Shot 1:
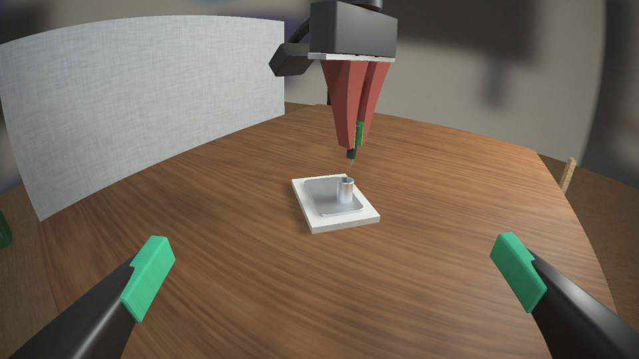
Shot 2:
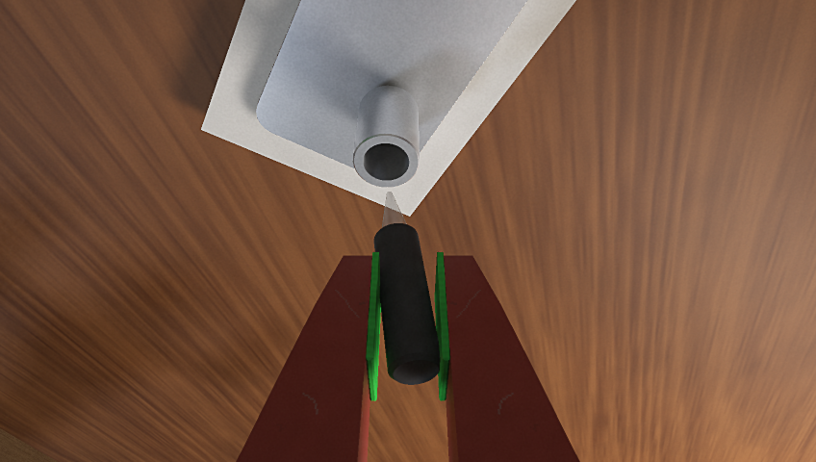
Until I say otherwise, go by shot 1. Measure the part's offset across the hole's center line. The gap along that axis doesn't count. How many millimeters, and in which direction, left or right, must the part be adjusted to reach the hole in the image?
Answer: 2.4 mm, left
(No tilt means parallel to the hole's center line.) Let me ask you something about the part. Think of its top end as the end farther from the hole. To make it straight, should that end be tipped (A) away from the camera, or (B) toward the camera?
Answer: B
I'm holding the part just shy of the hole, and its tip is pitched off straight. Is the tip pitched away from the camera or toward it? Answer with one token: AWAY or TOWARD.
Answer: TOWARD
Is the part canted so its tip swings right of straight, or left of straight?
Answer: Left
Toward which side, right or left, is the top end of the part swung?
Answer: right
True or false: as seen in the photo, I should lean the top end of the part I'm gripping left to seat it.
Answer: True
